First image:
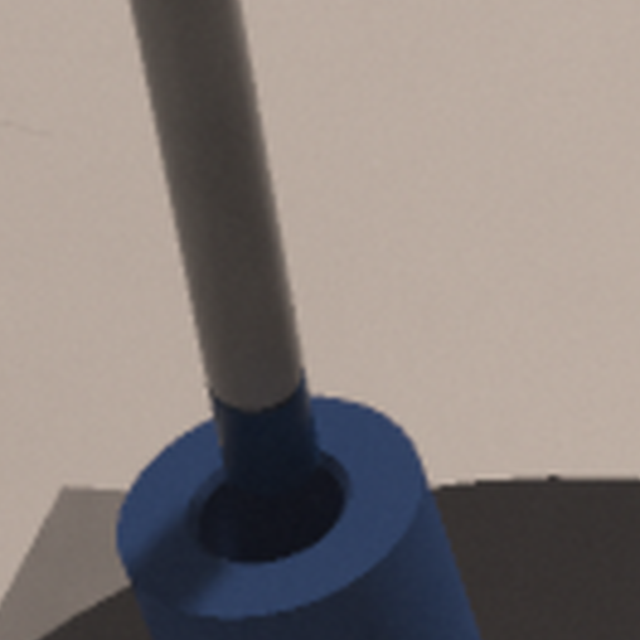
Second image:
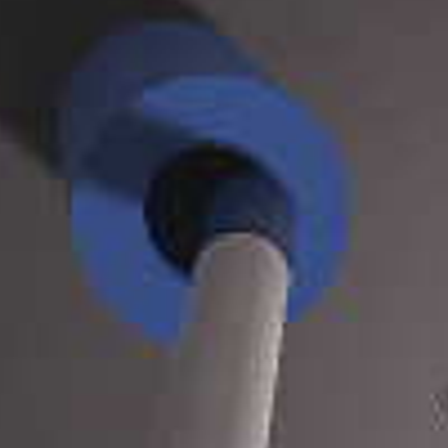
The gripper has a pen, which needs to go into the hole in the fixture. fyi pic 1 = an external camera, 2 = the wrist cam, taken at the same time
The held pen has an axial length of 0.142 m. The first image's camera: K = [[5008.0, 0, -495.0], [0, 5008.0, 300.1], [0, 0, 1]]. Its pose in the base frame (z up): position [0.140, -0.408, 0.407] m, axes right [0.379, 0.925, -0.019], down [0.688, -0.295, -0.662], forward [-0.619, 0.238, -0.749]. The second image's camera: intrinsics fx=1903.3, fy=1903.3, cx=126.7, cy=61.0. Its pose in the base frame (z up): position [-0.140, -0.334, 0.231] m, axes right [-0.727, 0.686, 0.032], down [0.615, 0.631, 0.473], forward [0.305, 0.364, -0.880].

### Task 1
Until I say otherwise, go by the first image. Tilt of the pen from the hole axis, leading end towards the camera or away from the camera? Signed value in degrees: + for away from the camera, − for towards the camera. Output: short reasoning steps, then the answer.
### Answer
If it were straight, the pen would be seen about 49° from end-on
It's seen about 33° from end-on
Its rear end leans 49 - 33 = 16° towards the camera, so its leading end points away from the camera
=> +16
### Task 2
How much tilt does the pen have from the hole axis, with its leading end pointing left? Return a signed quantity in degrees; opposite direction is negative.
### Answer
+5
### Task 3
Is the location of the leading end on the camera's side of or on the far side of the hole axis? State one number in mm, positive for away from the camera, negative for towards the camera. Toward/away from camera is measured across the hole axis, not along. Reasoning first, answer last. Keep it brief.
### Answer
The first image: leading end at (272, 462), hole at (268, 504)
The second image: leading end at (254, 209), hole at (211, 213)
Let g be the gap along the axis, d the offset away from the first image's camera, and s the offset to the right in the first image
s ≈ 1.5 mm
In the first image it looks 3.2 mm out along the axis: 0.75 g + 0.66 d = 3.2
In the second image it looks 3.8 mm across the axis (right is positive): 1.0 d + 0.05 s = 3.8
Solving: g = 1.0 mm, d = 3.7 mm
=> +3.7
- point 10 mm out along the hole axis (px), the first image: (236, 418)
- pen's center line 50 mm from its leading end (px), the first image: (205, 106)
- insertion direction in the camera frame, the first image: [0.35, 0.73, 0.59]
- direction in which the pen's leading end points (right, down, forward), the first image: [0.22, 0.57, 0.79]
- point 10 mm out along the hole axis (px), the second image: (222, 236)
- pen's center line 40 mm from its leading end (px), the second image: (213, 427)
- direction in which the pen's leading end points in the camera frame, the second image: [0.14, -0.33, 0.93]
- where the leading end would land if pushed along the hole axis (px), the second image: (253, 207)
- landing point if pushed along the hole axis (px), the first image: (275, 471)
